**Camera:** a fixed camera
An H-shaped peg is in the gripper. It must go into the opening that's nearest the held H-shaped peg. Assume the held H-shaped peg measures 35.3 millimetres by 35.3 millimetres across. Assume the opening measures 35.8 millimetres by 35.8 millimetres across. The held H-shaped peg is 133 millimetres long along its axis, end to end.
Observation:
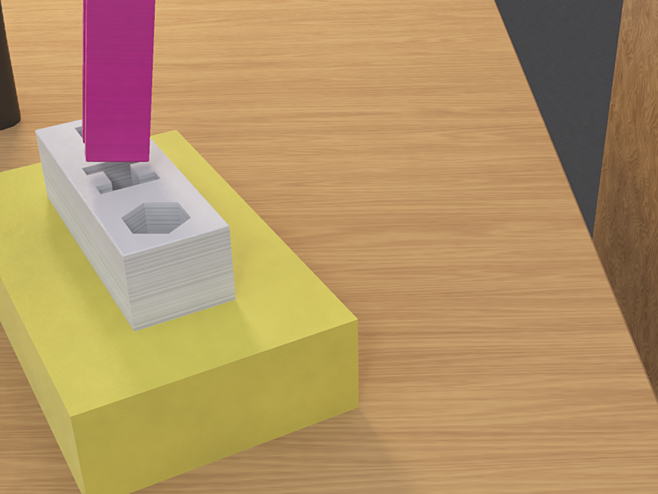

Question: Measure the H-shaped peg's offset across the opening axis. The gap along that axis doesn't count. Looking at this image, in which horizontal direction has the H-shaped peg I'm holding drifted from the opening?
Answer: To the left.
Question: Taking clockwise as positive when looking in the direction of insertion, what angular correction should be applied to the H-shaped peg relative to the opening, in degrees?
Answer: -14°
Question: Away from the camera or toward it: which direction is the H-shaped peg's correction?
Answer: Toward the camera.
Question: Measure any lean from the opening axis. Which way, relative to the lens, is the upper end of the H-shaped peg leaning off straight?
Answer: Away from the lens
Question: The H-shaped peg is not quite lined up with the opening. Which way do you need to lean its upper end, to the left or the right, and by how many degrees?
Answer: To the left, 8°
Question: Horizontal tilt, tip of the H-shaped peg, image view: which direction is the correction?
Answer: Right
